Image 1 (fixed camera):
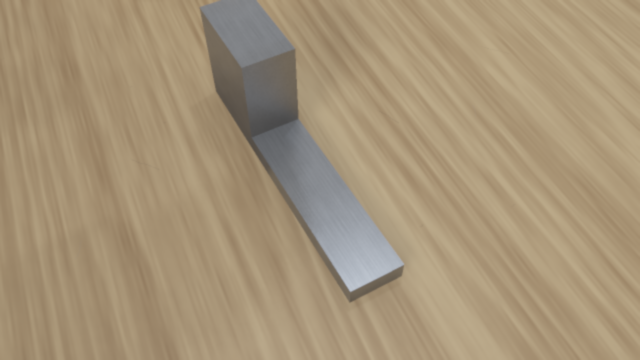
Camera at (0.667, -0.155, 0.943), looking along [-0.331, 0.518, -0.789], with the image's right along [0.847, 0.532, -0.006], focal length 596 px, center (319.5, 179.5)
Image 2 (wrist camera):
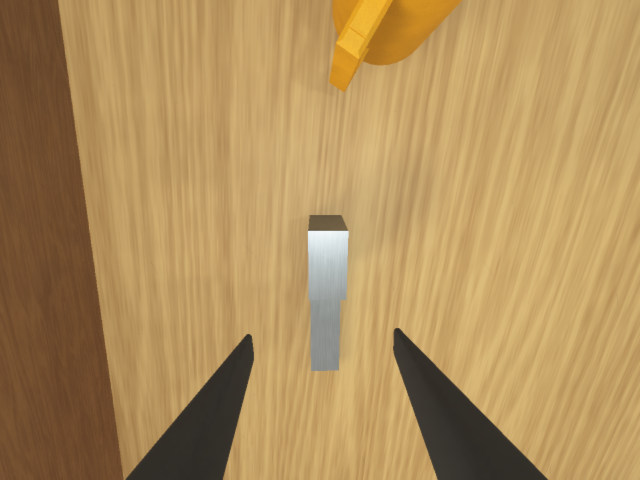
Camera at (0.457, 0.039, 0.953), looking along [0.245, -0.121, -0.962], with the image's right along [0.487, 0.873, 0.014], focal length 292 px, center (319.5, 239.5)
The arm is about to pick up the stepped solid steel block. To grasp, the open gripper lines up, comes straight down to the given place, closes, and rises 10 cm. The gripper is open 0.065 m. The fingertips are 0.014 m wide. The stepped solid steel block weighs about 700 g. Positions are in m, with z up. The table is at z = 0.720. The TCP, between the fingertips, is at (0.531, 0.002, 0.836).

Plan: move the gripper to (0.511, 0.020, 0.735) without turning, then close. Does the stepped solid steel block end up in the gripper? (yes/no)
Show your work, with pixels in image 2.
Open fingertips: (286, 235) and (370, 231)
Their height above the table: 0.015 m
Way in: clear.
The fingers overlap it by 0.039 m from their tips.
Width at the pads: 0.026 m
Once gripped, the pads press on it head-on.
Weight: about 700 g
Center of mass: (326, 273), 0.031 m horizontally from the middle of where it's gripped
The pads can hold that.
Answer: yes
